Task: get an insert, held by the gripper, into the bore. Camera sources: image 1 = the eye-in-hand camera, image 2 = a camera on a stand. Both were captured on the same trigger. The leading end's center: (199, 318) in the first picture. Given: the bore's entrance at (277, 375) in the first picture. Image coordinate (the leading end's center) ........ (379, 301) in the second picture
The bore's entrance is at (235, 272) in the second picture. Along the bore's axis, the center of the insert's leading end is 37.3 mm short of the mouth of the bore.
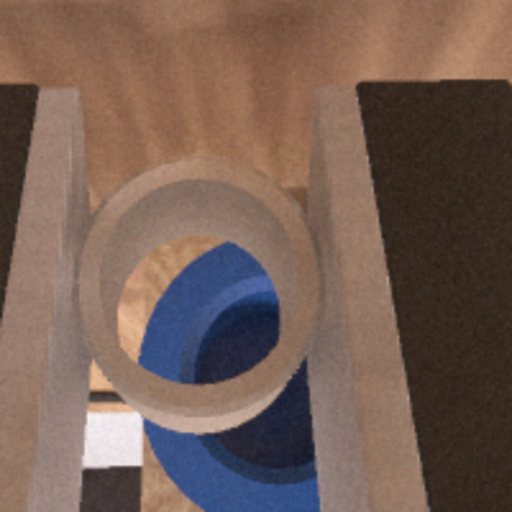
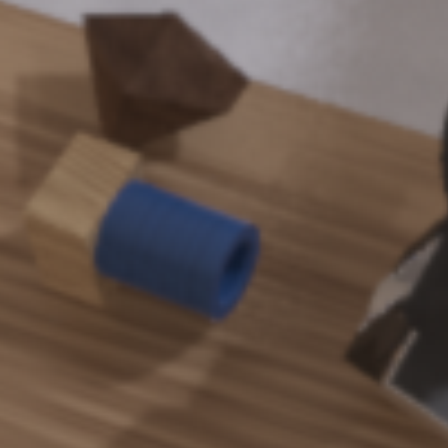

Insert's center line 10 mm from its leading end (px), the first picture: (199, 292)
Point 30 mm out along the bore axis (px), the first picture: (303, 331)
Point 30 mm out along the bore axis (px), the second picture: (340, 313)
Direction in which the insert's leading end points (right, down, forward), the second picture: [-0.91, -0.34, 0.22]
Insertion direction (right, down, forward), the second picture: [-0.91, -0.34, 0.22]
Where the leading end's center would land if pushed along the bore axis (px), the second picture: (249, 250)
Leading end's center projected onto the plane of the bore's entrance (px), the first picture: (199, 376)
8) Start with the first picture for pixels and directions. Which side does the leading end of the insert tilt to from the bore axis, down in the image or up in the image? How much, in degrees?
0°
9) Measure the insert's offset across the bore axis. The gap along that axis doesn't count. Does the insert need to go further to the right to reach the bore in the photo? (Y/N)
Y
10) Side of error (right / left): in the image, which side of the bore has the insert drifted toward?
Left
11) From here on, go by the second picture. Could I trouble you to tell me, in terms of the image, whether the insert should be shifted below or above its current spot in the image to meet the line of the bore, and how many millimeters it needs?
Below, 6.4 mm
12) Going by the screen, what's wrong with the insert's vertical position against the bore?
It's high
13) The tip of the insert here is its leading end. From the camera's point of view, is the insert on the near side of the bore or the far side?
The far side.
